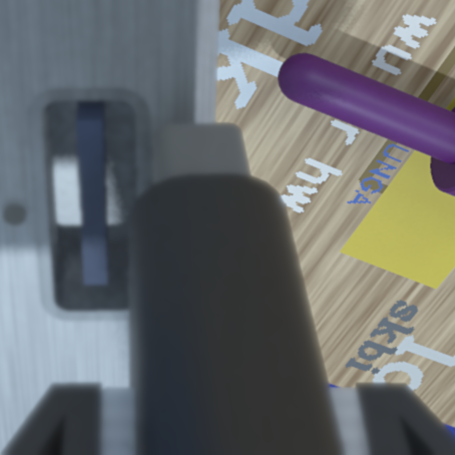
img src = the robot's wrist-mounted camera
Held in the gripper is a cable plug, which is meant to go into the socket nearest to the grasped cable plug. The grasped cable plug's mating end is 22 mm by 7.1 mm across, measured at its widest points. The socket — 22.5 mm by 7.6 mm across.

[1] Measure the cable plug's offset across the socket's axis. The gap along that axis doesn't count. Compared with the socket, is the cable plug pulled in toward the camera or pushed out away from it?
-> Pushed out
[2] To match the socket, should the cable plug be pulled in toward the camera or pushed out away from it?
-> Pulled in
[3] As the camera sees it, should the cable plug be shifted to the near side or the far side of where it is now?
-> the near side
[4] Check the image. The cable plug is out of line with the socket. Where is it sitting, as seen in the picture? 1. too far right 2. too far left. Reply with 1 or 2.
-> 1
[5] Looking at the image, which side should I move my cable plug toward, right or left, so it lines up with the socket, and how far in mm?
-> Left, 9 mm
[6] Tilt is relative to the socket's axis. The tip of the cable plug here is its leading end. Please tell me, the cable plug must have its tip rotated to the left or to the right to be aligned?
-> To the right.
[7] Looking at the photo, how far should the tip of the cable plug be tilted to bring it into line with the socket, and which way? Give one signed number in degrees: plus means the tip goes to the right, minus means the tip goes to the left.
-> 2°
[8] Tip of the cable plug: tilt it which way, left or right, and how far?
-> 2° to the right
